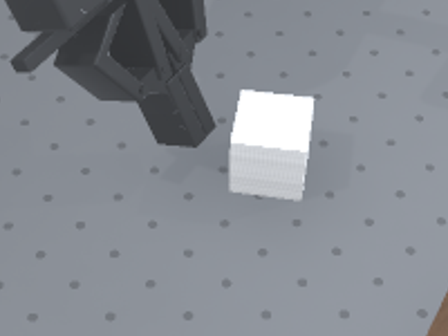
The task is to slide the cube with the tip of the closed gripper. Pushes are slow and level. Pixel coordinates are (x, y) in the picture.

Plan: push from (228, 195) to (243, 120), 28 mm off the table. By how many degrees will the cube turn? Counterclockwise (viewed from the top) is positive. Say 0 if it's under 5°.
-50
